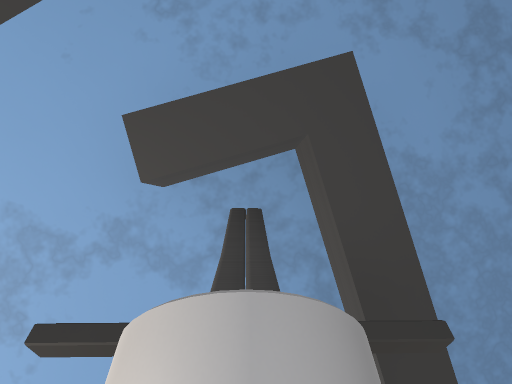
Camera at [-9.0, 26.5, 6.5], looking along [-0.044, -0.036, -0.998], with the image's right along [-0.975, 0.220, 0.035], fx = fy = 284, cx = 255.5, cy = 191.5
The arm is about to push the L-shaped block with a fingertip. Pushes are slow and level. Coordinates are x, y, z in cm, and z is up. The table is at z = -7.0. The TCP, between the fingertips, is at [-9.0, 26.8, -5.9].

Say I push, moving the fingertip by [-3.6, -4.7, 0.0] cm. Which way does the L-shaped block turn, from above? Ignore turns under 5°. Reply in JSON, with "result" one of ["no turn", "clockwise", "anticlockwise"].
{"result": "clockwise"}

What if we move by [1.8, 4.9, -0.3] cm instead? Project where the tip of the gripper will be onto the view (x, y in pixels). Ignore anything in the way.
[230, 331]

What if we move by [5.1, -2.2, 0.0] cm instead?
[118, 187]

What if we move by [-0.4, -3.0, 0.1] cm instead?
[239, 143]

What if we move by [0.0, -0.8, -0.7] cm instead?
[242, 195]
